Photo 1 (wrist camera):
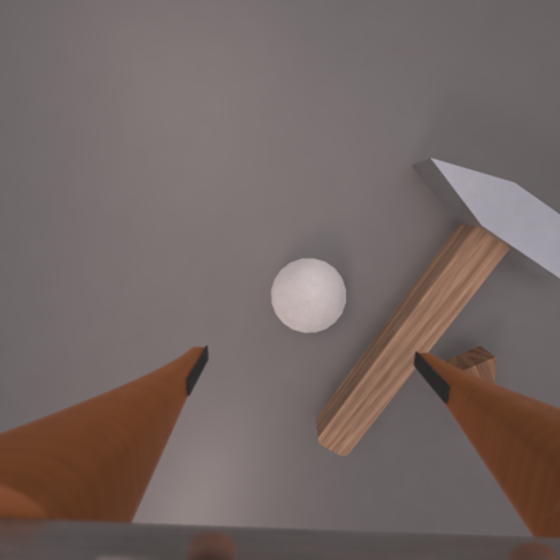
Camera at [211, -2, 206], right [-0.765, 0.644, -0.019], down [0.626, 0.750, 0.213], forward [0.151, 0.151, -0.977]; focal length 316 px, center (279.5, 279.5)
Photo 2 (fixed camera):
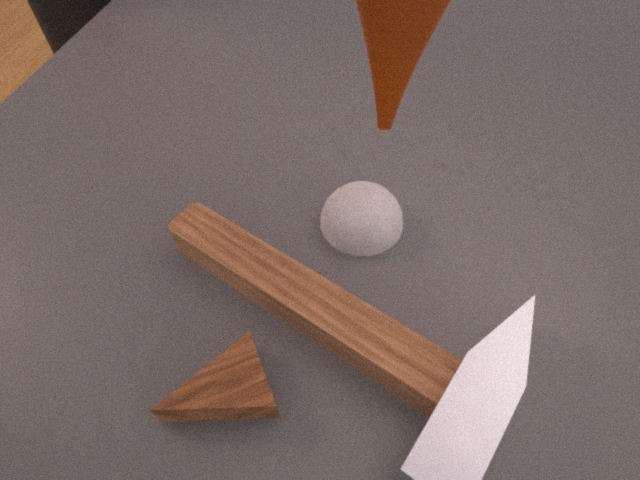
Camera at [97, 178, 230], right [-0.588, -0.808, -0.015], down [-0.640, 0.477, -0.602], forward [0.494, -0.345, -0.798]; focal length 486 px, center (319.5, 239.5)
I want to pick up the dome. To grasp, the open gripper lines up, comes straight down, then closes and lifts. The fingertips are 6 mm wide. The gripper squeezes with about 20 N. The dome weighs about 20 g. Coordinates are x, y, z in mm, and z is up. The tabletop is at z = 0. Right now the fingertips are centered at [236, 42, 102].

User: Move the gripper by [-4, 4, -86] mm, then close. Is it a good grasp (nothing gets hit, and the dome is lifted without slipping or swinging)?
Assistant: No.

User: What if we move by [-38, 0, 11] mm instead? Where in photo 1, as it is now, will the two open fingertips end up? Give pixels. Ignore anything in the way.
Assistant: [291, 294] and [533, 300]

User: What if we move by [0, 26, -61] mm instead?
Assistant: [266, 338] and [397, 342]
